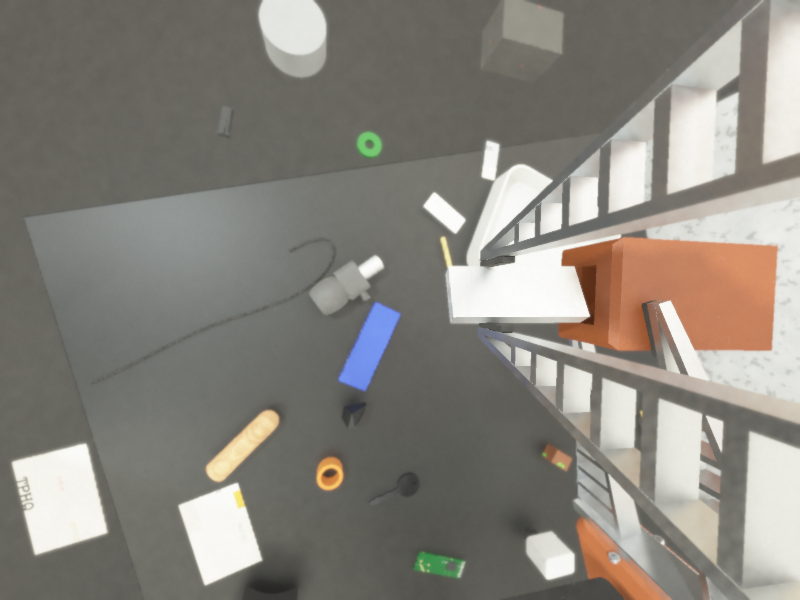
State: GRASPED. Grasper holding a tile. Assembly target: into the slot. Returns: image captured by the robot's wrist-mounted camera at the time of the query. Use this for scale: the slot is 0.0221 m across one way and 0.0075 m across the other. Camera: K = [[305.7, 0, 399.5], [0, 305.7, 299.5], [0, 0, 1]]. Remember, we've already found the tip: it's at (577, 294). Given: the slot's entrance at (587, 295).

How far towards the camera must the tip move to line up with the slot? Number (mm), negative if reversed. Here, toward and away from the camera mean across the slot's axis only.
0.0
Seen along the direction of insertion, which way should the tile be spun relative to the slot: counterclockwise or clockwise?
It should be spun clockwise.
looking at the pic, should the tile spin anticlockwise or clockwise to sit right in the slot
clockwise
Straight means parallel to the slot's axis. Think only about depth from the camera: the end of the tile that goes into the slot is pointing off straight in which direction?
Toward the camera
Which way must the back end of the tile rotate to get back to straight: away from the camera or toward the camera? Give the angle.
Toward the camera, 5°
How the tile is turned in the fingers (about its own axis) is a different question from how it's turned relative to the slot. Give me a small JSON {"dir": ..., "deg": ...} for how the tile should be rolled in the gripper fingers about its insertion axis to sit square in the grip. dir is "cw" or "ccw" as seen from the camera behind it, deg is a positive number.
{"dir": "cw", "deg": 27}
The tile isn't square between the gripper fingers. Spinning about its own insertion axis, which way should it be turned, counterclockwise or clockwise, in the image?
clockwise
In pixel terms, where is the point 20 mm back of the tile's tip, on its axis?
(525, 294)
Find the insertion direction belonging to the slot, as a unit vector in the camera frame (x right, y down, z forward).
[0.99, 0.02, 0.13]
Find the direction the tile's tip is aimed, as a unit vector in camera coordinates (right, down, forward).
[1.00, 0.00, 0.04]
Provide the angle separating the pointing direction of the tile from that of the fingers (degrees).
96
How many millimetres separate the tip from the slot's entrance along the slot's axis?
4.1 mm
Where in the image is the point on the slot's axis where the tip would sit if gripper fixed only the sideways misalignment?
(577, 294)
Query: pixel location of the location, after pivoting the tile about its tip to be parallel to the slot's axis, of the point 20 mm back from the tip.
(527, 292)
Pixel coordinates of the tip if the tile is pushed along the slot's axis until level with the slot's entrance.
(587, 294)
